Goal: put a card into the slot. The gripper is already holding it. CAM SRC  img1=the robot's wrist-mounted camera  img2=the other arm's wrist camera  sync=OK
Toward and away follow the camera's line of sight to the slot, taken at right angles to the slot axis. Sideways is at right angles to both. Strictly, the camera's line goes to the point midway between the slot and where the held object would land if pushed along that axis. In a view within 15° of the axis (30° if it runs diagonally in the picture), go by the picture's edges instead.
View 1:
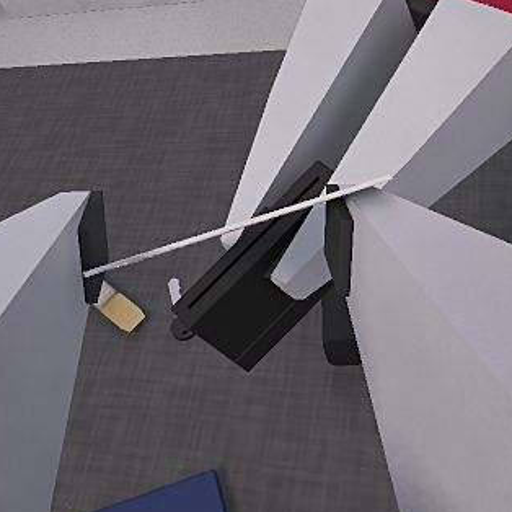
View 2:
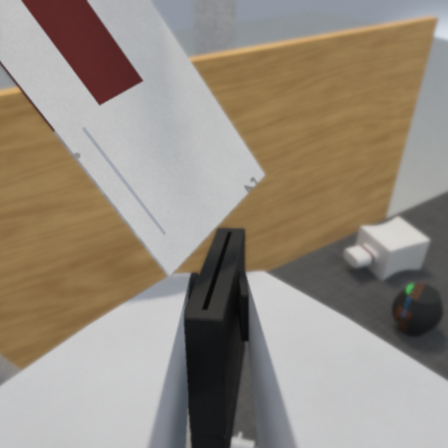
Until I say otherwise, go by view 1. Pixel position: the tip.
[229, 230]
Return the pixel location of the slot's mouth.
[253, 242]
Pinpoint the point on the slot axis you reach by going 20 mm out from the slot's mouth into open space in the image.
[228, 213]
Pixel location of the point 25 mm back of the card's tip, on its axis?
[230, 229]
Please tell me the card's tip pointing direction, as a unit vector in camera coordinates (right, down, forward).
[0.00, 0.02, 1.00]
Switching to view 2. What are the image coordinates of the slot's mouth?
[219, 263]
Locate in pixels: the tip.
[223, 219]
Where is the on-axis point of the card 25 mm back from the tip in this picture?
[168, 143]
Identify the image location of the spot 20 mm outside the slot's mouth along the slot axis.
[217, 195]
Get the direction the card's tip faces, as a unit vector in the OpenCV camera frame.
[0.58, 0.76, 0.30]
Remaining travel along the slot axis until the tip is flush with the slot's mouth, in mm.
12 mm
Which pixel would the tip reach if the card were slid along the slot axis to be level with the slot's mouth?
[224, 259]
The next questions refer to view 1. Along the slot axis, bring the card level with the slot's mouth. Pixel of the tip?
[244, 247]
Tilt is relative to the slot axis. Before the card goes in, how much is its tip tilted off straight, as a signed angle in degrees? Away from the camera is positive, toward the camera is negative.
+34°
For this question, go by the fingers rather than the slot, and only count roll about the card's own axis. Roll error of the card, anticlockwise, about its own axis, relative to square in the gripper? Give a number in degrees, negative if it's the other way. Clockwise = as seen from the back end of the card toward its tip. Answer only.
16
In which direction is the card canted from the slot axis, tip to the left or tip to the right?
Left
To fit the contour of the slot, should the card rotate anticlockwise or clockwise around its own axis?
Anticlockwise
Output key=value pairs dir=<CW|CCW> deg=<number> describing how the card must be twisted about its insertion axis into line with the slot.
dir=CCW deg=28
